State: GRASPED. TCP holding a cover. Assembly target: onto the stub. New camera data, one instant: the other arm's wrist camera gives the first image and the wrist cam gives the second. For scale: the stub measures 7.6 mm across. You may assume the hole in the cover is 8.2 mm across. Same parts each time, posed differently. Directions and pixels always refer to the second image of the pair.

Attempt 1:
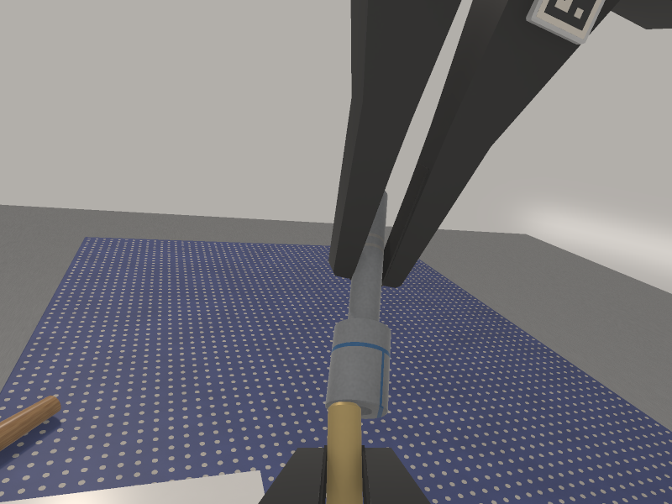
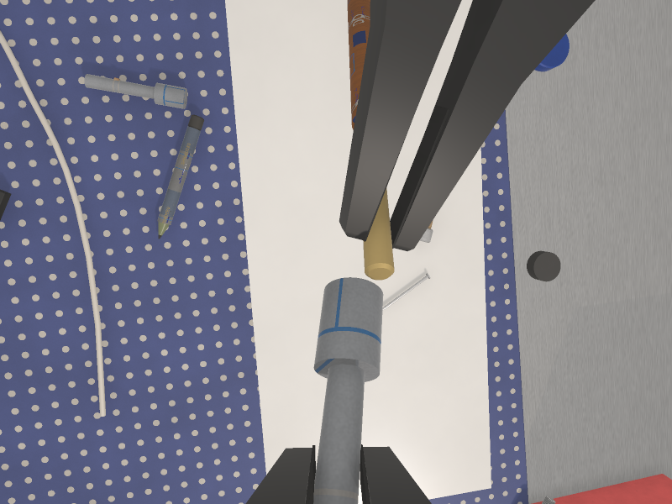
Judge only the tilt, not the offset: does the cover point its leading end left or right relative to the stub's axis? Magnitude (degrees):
Right, 6°
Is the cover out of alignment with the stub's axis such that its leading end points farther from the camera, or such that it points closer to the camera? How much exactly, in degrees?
Farther, 1°
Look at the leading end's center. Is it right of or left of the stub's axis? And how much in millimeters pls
Left, 7.0 mm
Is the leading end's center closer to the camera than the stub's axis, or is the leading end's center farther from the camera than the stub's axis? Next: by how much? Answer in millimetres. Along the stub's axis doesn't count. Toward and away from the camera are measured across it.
Farther, 7.1 mm
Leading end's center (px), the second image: [353, 292]
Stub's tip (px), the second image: [379, 274]

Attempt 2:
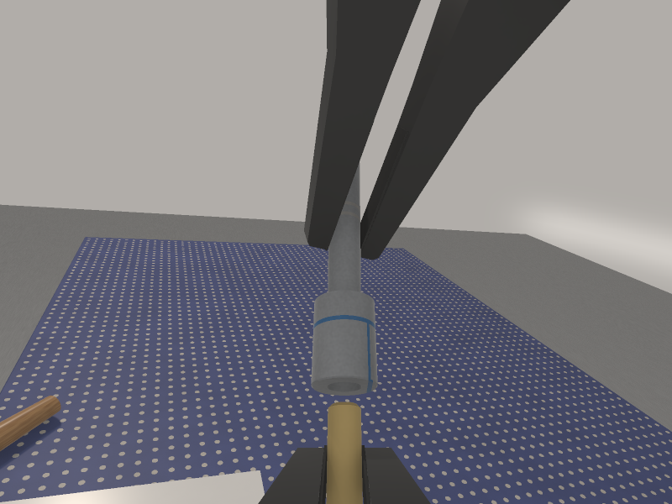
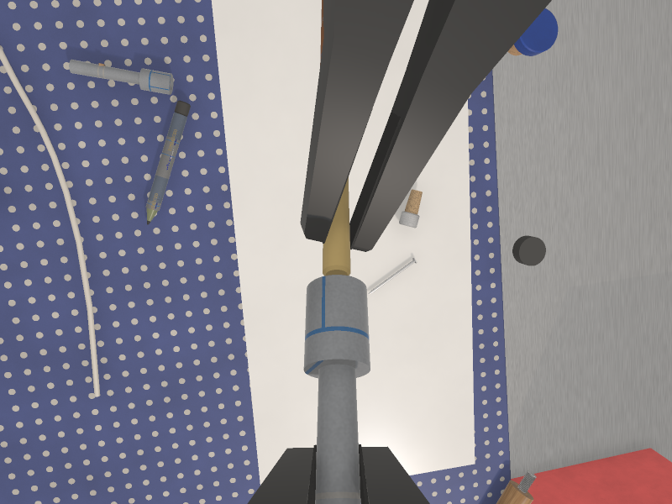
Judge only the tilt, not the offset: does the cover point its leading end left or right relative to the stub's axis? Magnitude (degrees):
0°
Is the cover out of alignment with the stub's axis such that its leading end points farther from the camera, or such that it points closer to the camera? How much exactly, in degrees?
0°
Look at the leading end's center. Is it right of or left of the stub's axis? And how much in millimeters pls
0.0 mm
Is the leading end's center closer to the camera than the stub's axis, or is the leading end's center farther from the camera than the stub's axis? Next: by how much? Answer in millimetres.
0.0 mm
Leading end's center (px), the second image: [336, 288]
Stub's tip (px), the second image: [336, 275]

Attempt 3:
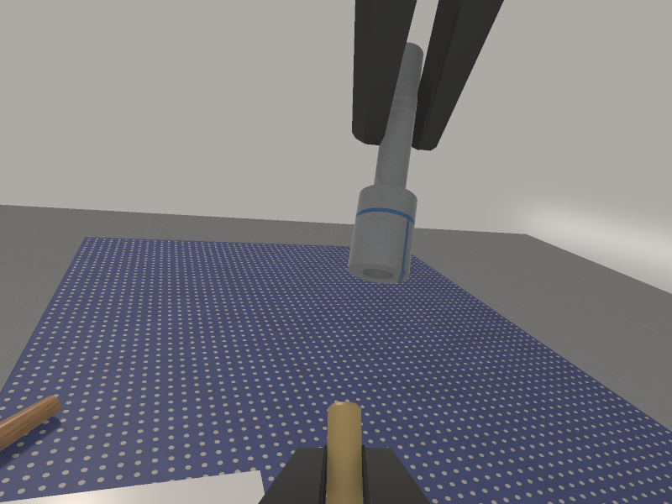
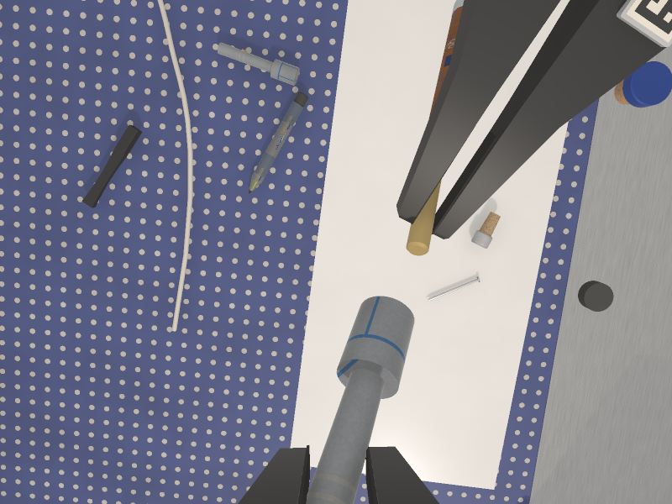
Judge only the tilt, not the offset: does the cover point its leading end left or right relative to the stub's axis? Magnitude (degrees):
Right, 3°
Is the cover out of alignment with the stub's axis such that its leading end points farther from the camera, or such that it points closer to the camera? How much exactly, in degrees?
Farther, 15°
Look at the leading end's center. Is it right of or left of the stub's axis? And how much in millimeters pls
Left, 4.9 mm
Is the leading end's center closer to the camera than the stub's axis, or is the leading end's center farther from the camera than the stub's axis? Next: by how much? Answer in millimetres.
Closer, 10.0 mm
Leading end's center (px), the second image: [386, 315]
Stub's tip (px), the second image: [416, 250]

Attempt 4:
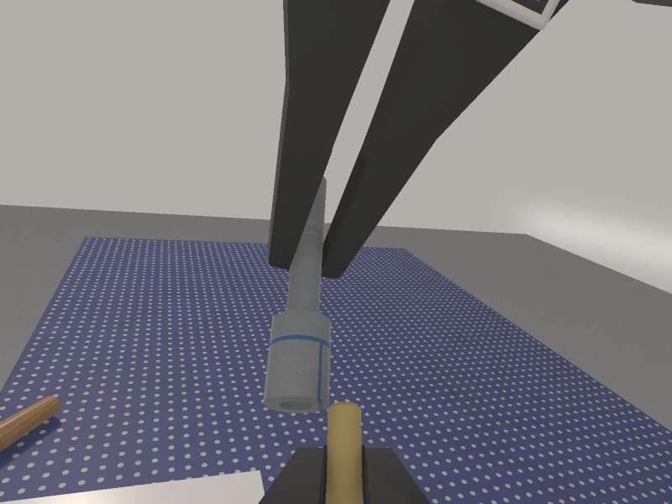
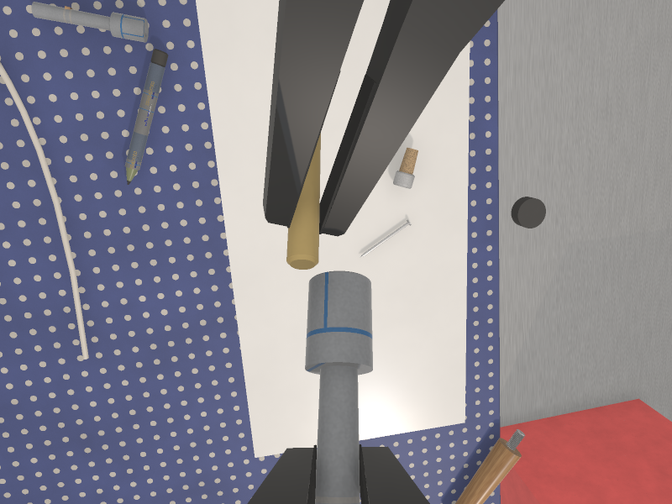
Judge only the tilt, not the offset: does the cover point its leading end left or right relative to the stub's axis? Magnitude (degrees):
Right, 1°
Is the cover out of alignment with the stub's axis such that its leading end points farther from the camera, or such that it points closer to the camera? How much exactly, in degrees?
0°
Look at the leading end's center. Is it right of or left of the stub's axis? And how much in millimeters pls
Right, 9.2 mm
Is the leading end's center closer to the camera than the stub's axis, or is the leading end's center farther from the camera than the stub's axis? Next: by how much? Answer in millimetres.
Farther, 8.6 mm
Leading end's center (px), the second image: [340, 282]
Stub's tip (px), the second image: [302, 264]

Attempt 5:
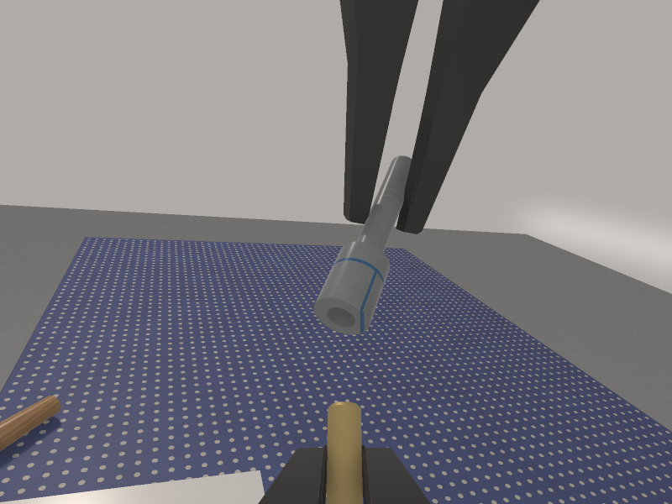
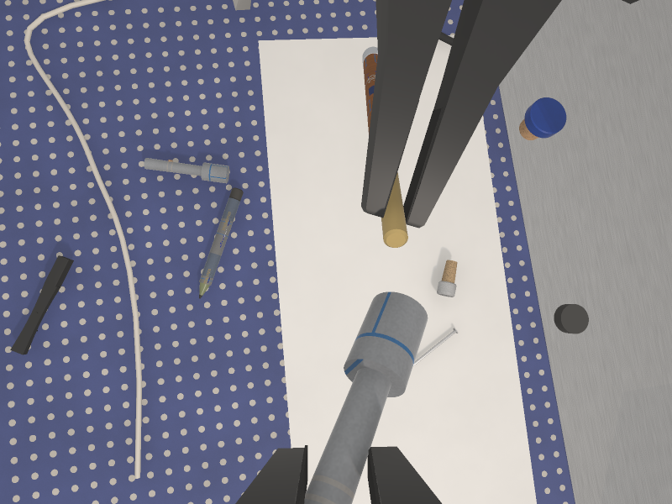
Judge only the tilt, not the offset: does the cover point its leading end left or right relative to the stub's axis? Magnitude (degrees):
Right, 22°
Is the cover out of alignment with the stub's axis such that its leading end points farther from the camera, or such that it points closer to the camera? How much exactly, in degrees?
0°
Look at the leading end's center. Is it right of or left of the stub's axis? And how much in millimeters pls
Left, 1.4 mm
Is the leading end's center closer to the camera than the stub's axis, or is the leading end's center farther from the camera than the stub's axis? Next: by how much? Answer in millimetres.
Farther, 4.5 mm
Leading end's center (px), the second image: [399, 310]
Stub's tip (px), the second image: [395, 240]

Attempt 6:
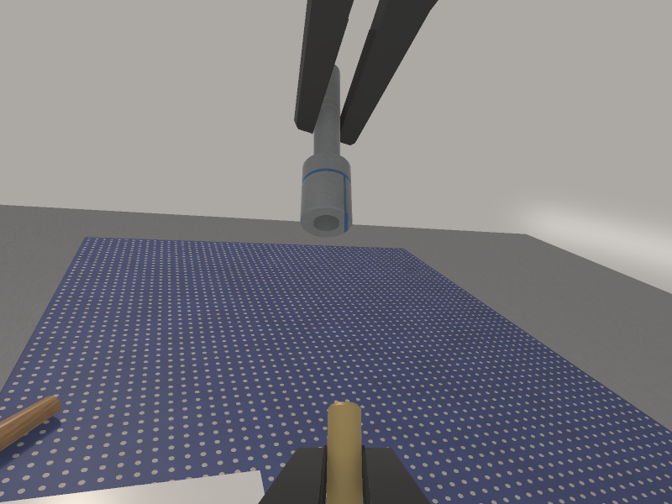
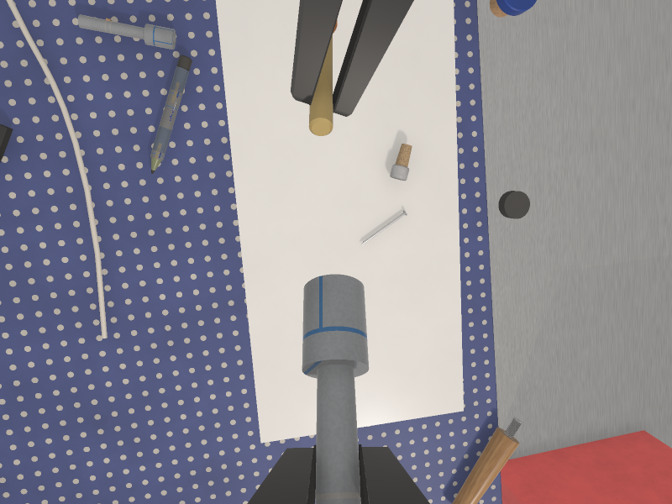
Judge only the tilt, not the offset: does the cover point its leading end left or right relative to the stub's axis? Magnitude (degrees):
Left, 1°
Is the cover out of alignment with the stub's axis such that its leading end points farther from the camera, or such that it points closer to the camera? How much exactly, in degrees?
0°
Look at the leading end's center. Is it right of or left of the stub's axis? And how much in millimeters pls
Right, 4.0 mm
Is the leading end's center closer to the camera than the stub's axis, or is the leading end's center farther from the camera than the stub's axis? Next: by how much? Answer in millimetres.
Farther, 4.9 mm
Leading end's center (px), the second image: [333, 288]
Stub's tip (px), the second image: [320, 129]
